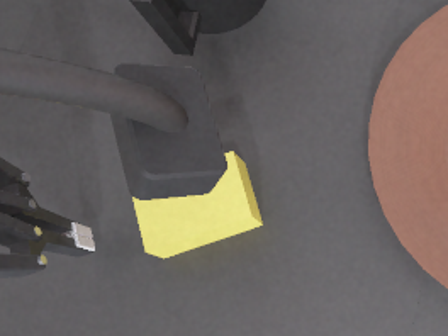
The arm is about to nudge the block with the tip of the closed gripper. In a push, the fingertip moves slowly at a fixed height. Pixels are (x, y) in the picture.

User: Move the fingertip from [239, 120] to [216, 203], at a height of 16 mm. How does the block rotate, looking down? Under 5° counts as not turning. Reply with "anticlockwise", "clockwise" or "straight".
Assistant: clockwise

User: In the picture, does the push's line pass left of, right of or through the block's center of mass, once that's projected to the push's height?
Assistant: Right of it

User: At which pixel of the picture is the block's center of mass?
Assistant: [198, 205]

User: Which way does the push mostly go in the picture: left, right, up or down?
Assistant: down
